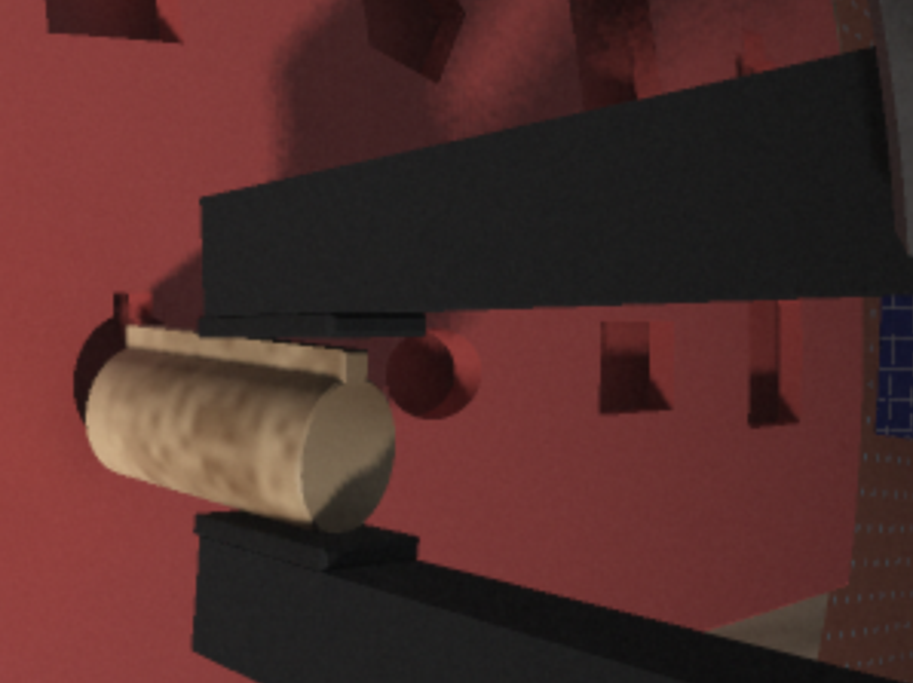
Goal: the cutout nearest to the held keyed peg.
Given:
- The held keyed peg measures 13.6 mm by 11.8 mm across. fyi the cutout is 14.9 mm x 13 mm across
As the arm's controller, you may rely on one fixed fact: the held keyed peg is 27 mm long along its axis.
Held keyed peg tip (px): (134, 410)
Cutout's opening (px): (133, 382)
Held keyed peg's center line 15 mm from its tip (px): (243, 434)
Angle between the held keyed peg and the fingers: 11 deg
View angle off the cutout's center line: 29 deg
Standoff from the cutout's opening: 2 mm
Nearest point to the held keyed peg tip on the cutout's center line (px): (144, 383)
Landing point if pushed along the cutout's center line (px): (123, 409)
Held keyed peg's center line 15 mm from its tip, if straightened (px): (220, 420)
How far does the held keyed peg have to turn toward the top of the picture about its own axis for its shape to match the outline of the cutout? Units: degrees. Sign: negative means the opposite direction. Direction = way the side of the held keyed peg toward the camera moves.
0
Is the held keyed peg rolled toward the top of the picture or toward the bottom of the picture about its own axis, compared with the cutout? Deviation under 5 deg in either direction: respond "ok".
ok
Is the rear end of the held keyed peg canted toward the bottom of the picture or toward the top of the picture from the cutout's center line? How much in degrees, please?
4 deg down
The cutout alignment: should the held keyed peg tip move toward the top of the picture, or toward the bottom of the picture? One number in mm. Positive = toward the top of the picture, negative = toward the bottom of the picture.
3
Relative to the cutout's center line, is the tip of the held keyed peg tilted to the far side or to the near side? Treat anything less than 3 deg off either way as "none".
Near side
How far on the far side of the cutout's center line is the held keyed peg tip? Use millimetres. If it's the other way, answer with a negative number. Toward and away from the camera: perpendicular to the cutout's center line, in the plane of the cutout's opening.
-1
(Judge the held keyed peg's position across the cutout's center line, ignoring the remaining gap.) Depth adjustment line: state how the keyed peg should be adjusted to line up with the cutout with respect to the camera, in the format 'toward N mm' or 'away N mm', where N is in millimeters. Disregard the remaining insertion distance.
away 1 mm
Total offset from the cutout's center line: 3 mm
